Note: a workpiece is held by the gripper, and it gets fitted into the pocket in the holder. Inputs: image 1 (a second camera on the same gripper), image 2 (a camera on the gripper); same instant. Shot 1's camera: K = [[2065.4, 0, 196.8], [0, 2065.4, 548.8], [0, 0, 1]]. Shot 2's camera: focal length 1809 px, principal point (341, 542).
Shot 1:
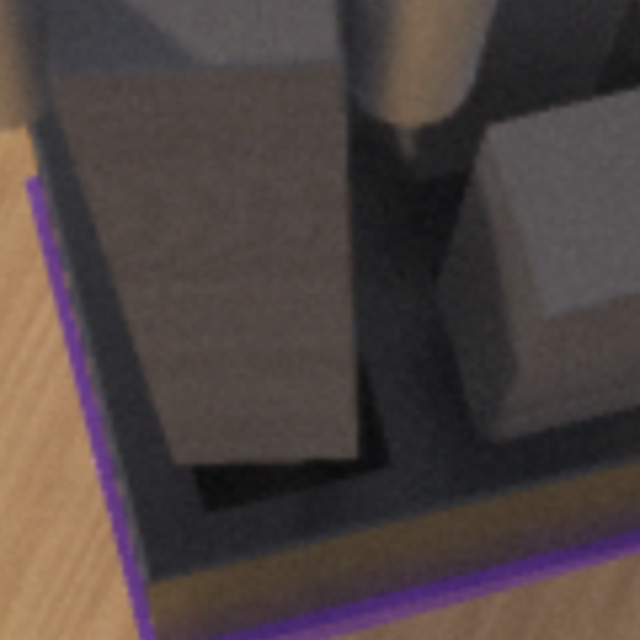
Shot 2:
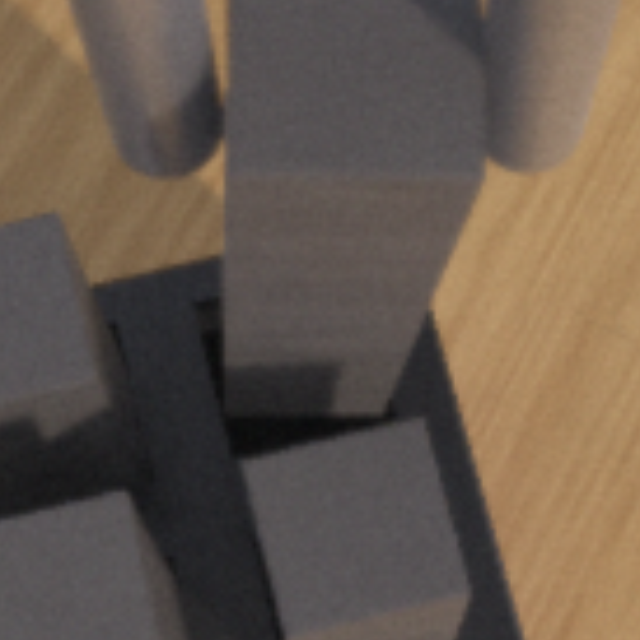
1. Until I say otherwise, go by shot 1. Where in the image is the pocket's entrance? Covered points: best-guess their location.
(274, 399)

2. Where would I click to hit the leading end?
(264, 375)

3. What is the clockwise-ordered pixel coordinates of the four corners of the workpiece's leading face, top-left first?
(173, 294), (352, 287), (357, 458), (174, 465)

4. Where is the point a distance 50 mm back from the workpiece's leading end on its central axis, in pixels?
(230, 171)

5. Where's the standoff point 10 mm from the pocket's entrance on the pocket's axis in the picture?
(276, 373)

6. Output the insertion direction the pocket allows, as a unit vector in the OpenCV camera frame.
[0.01, 0.20, 0.98]

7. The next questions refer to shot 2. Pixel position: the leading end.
(302, 338)

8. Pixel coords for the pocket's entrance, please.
(293, 360)

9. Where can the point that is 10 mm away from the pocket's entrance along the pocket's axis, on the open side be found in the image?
(291, 336)

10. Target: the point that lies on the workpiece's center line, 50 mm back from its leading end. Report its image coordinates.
(327, 207)

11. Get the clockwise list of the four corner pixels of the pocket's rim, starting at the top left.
(192, 303), (354, 263), (397, 419), (231, 460)

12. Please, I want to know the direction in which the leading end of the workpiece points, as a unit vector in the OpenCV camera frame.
[-0.07, 0.14, 0.99]

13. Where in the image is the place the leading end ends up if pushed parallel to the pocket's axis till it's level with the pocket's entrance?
(304, 360)

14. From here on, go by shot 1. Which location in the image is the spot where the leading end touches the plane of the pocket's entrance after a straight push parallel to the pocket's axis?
(262, 398)

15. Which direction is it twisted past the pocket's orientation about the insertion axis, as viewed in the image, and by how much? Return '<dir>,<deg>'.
clockwise,13.5

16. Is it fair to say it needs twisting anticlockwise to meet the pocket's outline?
Yes

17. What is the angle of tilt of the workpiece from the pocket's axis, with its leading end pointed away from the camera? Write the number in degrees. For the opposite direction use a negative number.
-3.1

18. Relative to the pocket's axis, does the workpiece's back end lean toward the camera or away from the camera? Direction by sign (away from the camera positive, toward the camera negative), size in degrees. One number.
3.1

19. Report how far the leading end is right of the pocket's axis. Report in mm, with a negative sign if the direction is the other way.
-1

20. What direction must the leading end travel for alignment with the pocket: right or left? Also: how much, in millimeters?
right, 1 mm

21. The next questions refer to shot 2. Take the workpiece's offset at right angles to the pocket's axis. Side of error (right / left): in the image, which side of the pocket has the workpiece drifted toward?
Right

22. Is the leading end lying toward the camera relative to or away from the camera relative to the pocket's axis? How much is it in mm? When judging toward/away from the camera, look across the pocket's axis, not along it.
0 mm
